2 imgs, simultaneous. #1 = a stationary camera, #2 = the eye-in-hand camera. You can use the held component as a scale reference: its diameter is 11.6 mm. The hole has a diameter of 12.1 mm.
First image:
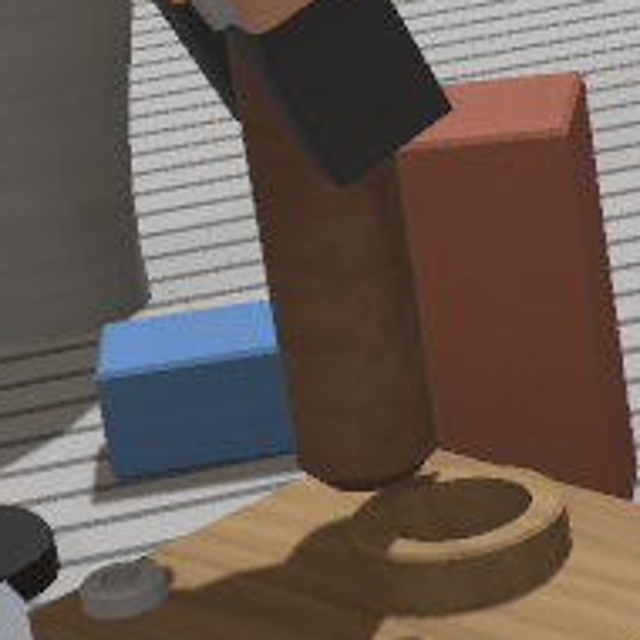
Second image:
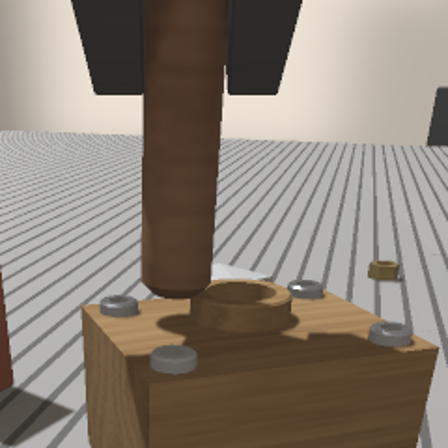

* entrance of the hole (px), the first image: (455,508)
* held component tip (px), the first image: (372,472)
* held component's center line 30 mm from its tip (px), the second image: (183,81)
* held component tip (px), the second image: (175,292)
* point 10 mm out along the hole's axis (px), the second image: (245,228)
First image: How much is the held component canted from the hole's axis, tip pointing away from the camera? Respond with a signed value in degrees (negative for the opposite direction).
1
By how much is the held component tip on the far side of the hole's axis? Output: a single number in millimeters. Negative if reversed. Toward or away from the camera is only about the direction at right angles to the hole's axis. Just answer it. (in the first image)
9.8
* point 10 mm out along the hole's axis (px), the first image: (437,391)
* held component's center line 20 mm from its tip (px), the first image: (335,242)
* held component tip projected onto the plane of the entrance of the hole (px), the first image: (372,474)
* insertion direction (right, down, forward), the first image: [0.11, 0.94, 0.32]
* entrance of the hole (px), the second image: (241,291)
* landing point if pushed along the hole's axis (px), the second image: (175,294)
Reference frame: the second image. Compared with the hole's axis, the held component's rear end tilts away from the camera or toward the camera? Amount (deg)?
0°
